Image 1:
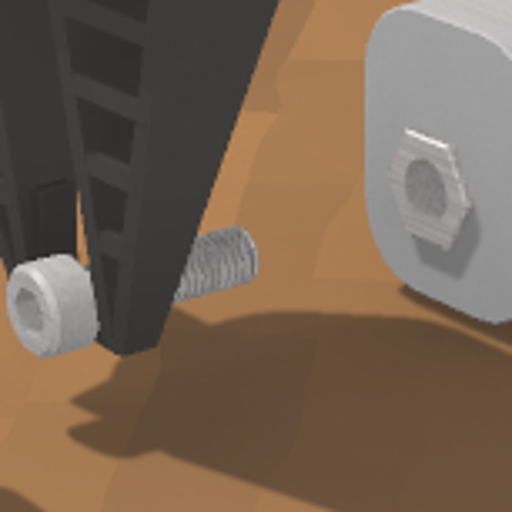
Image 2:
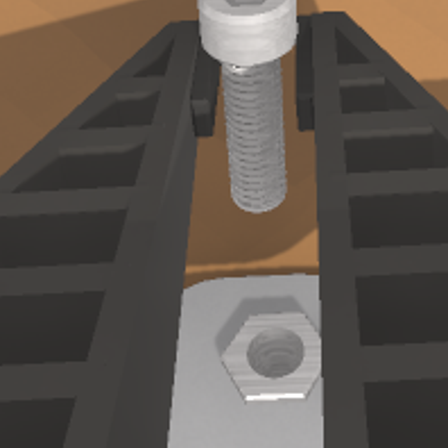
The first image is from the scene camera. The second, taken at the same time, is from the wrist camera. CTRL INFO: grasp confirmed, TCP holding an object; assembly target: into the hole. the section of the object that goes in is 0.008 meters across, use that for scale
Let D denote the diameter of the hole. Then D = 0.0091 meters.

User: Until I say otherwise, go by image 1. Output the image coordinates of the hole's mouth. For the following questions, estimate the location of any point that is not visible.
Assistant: [425, 190]

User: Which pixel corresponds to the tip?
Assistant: [242, 253]

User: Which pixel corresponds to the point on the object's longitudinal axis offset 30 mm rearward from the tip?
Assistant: [50, 306]

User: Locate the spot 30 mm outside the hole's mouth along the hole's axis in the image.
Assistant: [252, 241]

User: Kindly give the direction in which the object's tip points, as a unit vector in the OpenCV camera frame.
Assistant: [0.78, -0.28, 0.56]

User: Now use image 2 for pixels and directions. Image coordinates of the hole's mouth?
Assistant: [275, 352]

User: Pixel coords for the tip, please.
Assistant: [258, 193]

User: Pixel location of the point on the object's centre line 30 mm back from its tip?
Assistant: [248, 14]

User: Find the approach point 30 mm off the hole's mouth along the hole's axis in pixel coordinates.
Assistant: [260, 209]

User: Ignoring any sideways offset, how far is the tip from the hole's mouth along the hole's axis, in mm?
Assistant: 31.7 mm

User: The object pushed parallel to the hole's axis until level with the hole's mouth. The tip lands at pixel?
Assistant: [275, 345]

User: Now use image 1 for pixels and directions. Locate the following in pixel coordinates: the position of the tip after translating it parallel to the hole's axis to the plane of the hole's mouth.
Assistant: [426, 199]

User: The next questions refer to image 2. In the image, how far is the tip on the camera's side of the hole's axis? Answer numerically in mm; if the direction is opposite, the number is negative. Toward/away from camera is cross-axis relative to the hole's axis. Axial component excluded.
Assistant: -1.3

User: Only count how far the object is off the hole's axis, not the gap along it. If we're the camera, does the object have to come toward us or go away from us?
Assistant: toward us

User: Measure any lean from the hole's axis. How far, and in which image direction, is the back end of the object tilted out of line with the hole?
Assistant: 2.0° to the right

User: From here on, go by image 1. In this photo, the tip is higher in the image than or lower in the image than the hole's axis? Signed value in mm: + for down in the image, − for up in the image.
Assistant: 1.2

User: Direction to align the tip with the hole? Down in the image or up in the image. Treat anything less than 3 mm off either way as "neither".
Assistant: neither
